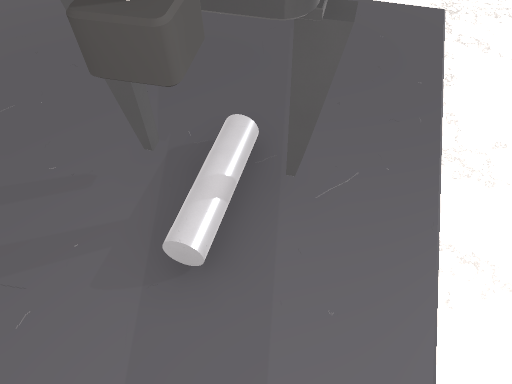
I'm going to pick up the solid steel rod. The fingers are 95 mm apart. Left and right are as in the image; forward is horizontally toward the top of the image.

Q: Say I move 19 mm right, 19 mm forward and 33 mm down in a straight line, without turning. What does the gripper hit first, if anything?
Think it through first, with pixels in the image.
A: Path of the gripper's tip: (220, 157) to (249, 167)
Height above the table: 24 mm to -9 mm
After 31 mm, a finger hits the table at (174, 157).
Answer: The table
